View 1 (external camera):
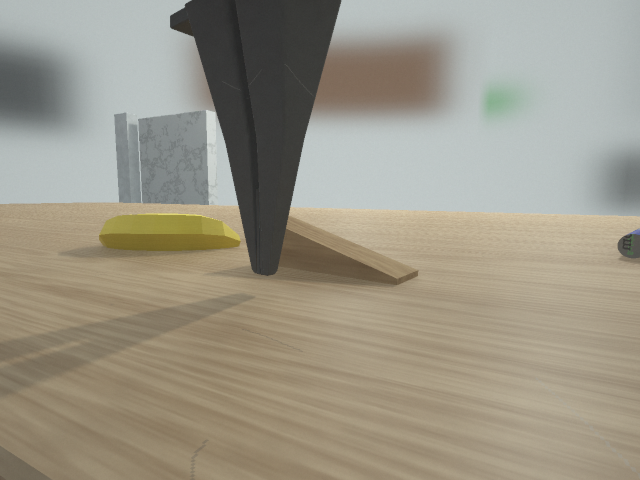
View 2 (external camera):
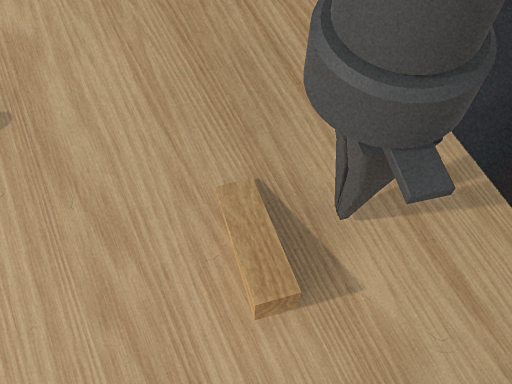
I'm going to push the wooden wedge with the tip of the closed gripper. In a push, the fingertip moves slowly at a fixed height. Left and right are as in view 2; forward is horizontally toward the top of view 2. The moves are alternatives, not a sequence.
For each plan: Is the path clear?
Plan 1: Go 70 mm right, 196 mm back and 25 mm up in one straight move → Yes
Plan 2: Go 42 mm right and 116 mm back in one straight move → Yes
